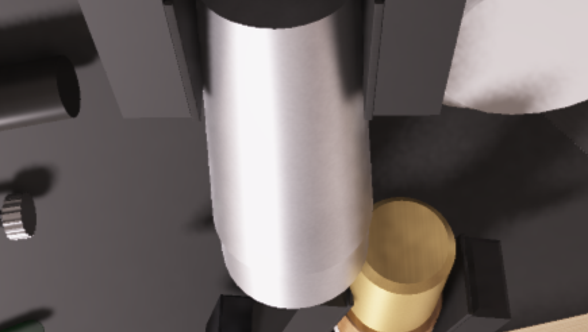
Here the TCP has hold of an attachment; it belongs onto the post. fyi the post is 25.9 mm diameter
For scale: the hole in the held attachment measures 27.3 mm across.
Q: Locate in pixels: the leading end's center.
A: (295, 242)
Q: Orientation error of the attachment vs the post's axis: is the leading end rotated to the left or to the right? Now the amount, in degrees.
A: 3.9° right
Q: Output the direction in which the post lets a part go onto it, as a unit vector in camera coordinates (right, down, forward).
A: [-0.05, 0.57, 0.82]
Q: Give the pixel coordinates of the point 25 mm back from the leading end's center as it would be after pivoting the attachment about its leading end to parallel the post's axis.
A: (296, 195)
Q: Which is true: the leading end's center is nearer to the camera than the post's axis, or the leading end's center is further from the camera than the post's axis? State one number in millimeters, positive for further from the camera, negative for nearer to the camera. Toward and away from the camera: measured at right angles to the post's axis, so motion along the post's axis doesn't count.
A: -6
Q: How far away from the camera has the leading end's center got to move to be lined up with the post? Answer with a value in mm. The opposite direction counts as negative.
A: 6
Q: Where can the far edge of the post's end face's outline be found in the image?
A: (409, 201)
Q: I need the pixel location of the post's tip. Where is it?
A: (404, 241)
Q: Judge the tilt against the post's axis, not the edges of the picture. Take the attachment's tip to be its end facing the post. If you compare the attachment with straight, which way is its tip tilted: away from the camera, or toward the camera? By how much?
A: Toward the camera, 7.7 degrees
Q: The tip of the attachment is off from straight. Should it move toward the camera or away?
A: away
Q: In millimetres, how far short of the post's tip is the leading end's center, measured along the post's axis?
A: 3 mm
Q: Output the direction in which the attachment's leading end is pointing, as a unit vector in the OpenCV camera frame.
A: [0.00, 0.68, 0.73]
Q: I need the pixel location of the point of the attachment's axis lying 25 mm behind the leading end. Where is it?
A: (291, 181)
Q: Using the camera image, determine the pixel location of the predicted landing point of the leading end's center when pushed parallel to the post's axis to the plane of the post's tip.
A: (295, 246)
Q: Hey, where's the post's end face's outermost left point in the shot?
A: (360, 234)
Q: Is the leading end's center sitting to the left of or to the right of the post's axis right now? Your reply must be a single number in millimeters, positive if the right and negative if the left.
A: -26
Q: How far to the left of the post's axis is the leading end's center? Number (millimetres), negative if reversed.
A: 26
